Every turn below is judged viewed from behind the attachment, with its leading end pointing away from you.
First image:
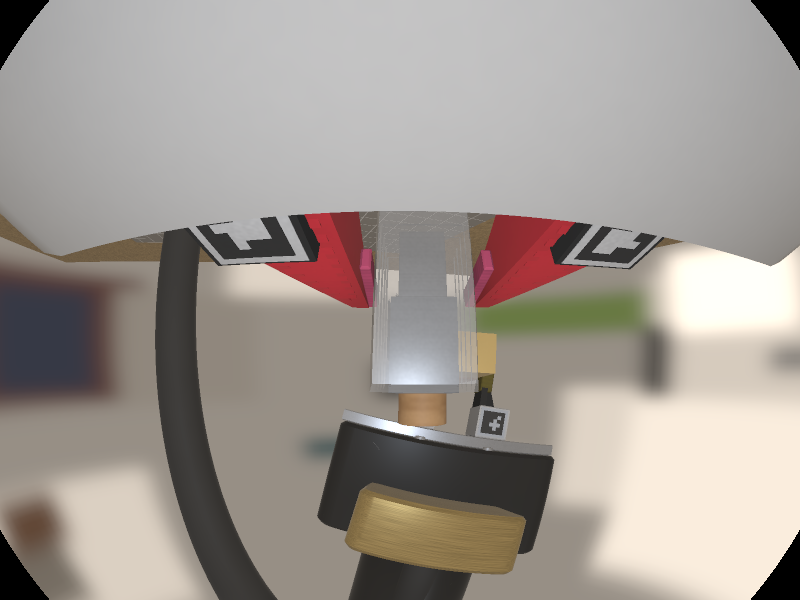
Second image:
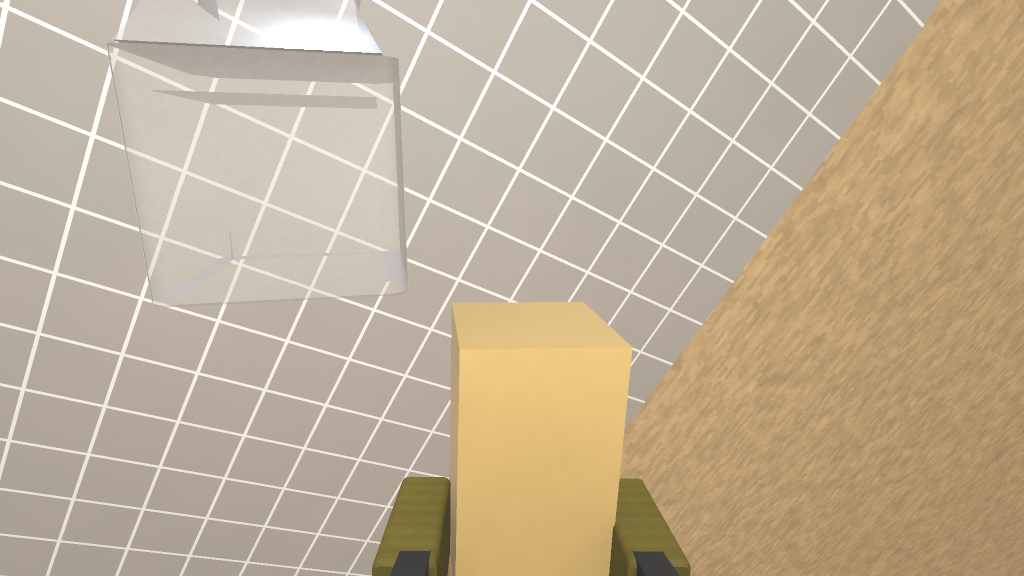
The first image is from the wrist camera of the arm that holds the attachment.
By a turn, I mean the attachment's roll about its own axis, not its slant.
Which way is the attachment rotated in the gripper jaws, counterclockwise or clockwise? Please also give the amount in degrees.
Clockwise, 1°

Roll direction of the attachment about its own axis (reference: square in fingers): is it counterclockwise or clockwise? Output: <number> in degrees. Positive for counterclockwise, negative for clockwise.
-1
